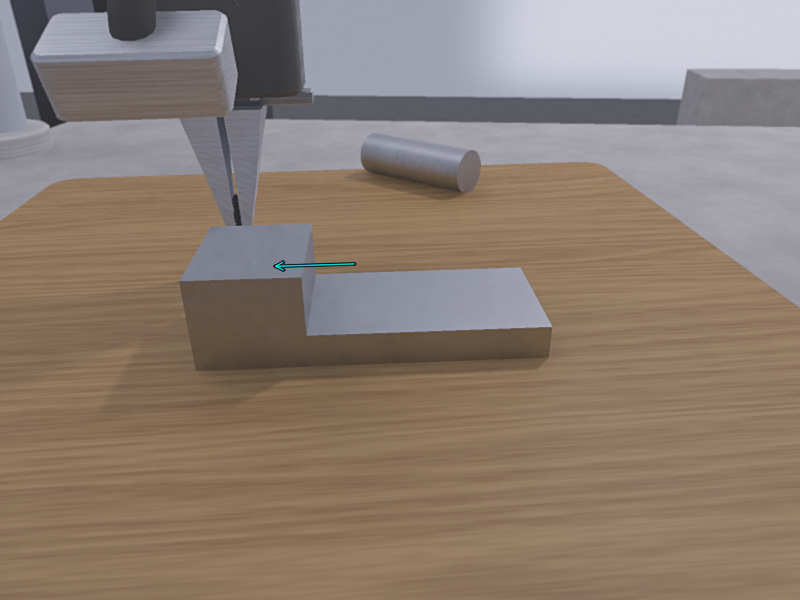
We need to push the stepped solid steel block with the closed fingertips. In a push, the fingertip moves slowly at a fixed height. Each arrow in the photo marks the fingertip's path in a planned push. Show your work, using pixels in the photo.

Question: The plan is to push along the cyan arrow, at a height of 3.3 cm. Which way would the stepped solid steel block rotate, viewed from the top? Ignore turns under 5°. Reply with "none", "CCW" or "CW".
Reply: Center of mass: (332, 301)
Path: (354, 263) to (275, 266)
The line of the push goes through the center of mass.
That leaves almost no lever to turn it.
Answer: none
